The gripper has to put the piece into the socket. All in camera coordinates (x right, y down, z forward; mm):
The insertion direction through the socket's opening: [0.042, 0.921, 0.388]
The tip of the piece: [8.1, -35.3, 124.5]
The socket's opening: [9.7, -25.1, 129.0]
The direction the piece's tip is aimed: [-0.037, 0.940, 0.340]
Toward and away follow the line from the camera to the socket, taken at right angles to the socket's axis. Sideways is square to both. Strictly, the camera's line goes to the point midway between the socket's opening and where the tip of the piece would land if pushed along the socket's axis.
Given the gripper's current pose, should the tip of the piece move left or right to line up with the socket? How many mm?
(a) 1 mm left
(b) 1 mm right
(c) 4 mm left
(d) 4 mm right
b
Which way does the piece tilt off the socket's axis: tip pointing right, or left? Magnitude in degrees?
4.3° left
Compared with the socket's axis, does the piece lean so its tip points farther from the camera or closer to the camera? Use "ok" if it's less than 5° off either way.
ok
